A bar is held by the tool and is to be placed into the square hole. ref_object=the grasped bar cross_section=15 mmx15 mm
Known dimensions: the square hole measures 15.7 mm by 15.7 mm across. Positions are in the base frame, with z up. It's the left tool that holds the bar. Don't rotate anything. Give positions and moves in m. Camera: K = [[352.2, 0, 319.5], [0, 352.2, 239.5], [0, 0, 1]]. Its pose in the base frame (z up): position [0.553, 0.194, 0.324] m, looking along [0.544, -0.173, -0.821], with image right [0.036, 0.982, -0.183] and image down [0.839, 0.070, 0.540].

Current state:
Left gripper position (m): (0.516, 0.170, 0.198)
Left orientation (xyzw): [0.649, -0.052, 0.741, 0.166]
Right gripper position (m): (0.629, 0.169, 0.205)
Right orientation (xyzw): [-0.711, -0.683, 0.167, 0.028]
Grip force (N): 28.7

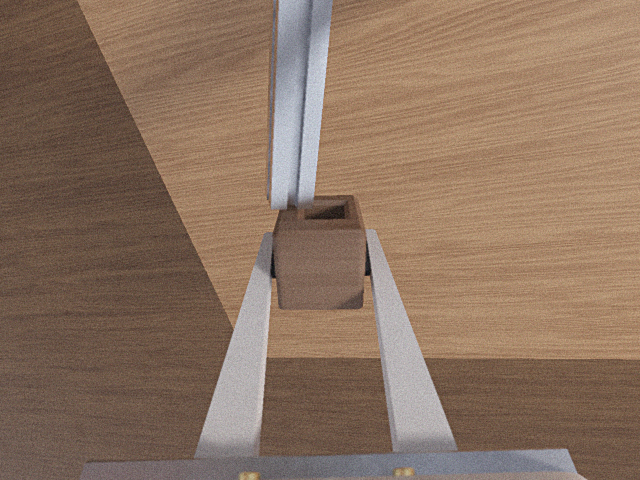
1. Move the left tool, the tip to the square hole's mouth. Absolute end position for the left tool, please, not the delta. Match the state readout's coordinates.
(0.519, 0.183, 0.196)
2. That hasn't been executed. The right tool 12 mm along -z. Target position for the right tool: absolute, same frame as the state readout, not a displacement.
(0.629, 0.169, 0.193)
